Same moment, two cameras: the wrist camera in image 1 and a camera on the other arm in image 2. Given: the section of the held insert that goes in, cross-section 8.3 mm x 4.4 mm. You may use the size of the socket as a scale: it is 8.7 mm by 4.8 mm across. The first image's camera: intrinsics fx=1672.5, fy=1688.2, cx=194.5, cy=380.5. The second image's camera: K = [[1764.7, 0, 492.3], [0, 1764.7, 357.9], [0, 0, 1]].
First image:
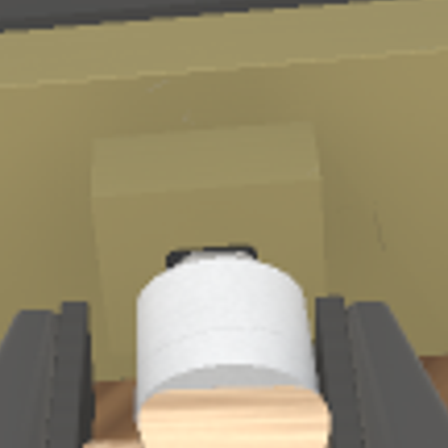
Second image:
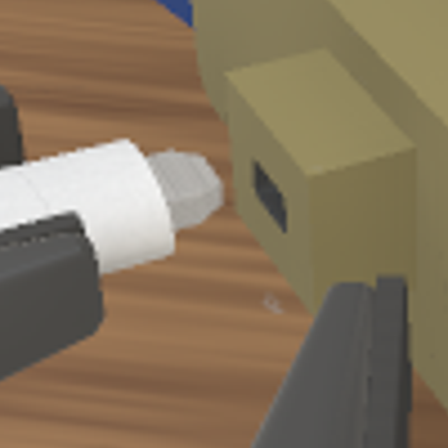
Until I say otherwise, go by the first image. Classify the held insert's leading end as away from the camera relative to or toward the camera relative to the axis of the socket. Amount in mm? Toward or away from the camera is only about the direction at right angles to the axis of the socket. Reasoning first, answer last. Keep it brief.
The first image: tip at [217, 266], socket at [212, 269]
The second image: tip at [211, 179], socket at [269, 195]
Let g be the gap along the axis, d the offset away from the first image's camera, and s the offset to the right in the first image
s ≈ 0.5 mm
In the first image it looks -0.3 mm out along the axis: 0.53 g + 0.85 d = -0.3
In the second image it looks 5.2 mm out along the axis: 0.96 g + 0.18 d - 0.23 s = 5.2
Solving: g = 6.3 mm, d = -4.3 mm
So: 4.3 mm toward

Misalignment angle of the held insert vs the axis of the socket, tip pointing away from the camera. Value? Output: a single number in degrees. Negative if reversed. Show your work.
Tip at [217, 266]
20 mm back along its center line: [227, 389]
If it were straight, that would be at [224, 393]
The difference has a component of 3.2 px toward the camera
At about 9.65 px/mm, that's 3.2 / 9.65 = 0.3 mm
Its rear end leans asin(0.3 / 20) = 1° that way, so its tip points away from the camera
So: 1

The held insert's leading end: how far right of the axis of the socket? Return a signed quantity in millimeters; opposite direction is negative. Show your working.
Tip at [217, 266], socket at [212, 269]
Gap along the axis ≈ 6.4 mm
Pushed straight in, it lands at [215, 231]
Its miss has a component of 4.9 px right
Scale that way ≈ 10.21 px/mm
Offset = 4.9 / 10.21 = 0.5 mm
So: 0.5

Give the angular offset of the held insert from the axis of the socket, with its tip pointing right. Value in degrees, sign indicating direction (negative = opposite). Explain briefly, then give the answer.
Tip at [217, 266]
20 mm back along its center line: [227, 389]
If it were straight, that would be at [224, 393]
The difference has a component of 3.5 px right
At about 11.86 px/mm, that's 3.5 / 11.86 = 0.3 mm
Its rear end leans asin(0.3 / 20) = 1° that way, so its tip points left
So: -1
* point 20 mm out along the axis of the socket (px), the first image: [218, 390]
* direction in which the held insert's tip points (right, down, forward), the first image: [-0.03, -0.57, 0.82]
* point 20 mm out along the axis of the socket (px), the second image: [87, 245]
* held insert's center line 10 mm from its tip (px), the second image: [119, 204]
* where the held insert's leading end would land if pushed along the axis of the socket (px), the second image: [269, 164]
